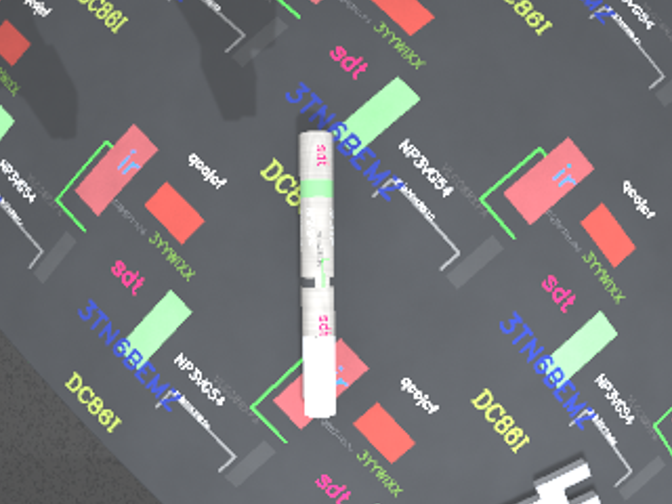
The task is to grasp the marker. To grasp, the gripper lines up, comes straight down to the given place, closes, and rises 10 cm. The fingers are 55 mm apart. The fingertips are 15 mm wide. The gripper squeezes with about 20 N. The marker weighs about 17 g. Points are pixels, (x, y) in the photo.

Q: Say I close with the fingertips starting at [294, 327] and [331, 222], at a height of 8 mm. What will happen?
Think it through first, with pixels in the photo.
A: Way in: a finger hits the marker at [315, 215].
Answer: A finger hits the marker on the way in.
